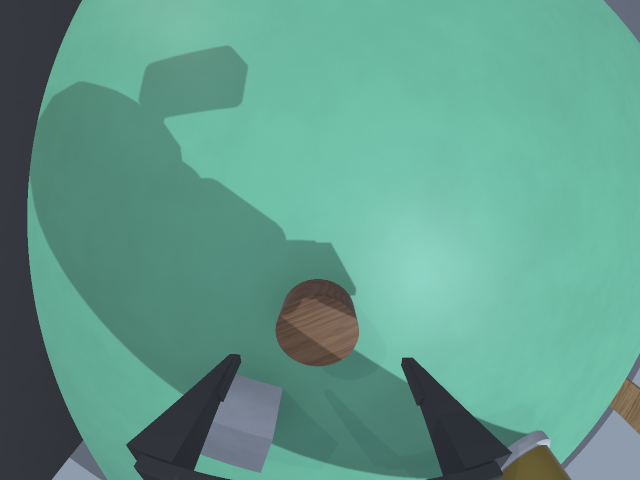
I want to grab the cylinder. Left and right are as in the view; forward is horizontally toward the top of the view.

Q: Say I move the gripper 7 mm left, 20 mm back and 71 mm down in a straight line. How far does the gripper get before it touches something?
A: About 52 mm
